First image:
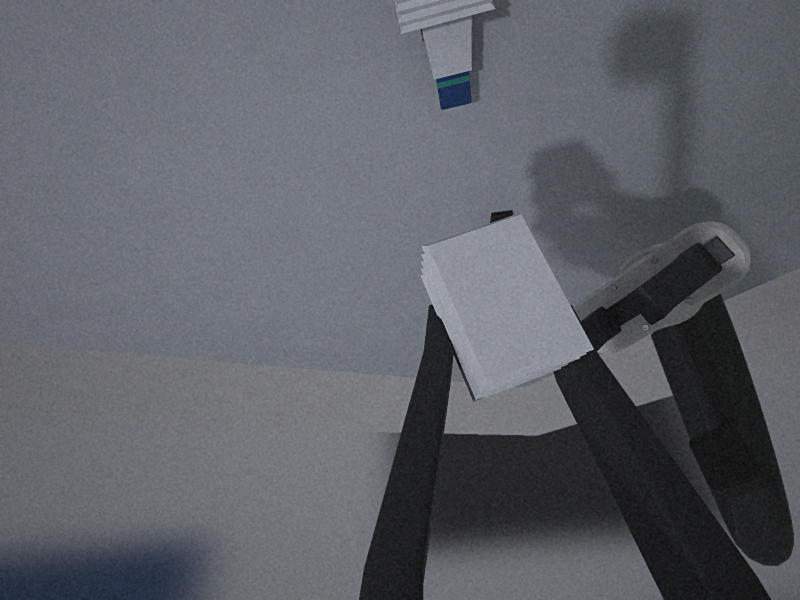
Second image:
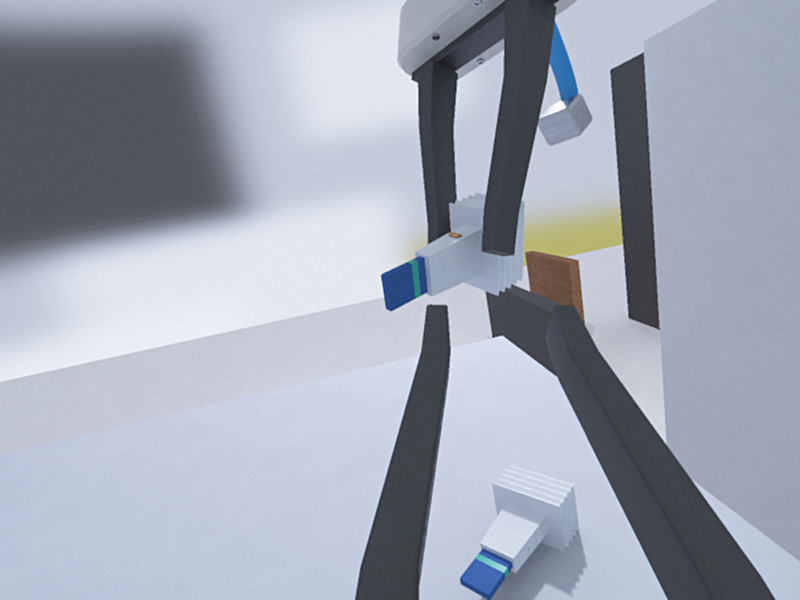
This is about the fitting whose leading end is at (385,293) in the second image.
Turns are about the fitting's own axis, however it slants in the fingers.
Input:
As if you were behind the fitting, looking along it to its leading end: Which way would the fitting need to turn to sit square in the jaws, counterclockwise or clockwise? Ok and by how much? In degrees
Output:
21.1 deg clockwise
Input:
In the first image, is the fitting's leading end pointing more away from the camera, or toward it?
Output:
away
